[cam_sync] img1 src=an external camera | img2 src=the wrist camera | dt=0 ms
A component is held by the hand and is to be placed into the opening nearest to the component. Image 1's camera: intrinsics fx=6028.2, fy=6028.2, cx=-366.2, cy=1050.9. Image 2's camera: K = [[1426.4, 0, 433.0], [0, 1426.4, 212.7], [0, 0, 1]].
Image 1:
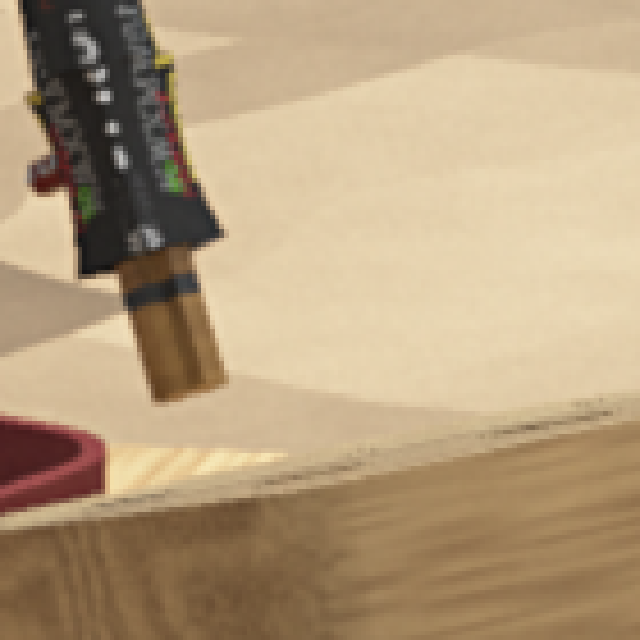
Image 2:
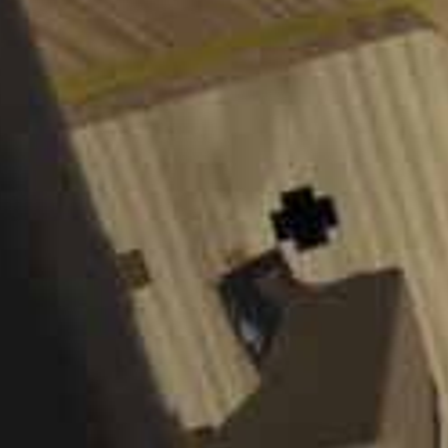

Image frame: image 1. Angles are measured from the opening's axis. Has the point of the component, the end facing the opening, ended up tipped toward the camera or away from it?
Toward the camera

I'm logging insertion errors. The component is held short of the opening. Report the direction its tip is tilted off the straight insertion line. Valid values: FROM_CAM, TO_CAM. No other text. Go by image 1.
TO_CAM

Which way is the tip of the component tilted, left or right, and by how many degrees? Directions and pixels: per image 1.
Right, 6 degrees

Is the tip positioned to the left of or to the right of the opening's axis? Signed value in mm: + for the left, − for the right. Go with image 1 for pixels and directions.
-7.3

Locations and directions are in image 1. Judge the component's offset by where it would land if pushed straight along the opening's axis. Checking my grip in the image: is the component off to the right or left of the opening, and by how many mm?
Right, 7.3 mm

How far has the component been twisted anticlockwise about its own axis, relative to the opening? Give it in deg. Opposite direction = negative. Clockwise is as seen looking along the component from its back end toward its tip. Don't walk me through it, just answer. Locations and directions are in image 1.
9

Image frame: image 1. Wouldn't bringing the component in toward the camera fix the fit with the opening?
No

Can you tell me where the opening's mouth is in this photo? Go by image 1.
[130, 500]

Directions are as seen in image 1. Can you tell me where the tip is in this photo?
[190, 393]

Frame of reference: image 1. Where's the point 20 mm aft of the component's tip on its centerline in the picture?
[131, 188]

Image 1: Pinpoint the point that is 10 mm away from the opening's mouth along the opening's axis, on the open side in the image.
[112, 395]

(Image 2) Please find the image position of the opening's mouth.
[304, 219]

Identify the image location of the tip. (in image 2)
[242, 274]

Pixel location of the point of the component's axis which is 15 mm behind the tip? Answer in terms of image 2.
[266, 305]

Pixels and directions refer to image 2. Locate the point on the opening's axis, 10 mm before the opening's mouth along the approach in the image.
[308, 240]

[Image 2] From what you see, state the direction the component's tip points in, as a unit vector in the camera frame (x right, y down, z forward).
[-0.32, -0.22, 0.92]

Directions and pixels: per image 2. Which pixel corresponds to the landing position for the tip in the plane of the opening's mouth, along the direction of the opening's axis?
[241, 253]

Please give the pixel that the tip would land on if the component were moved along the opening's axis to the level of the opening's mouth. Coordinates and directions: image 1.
[207, 488]
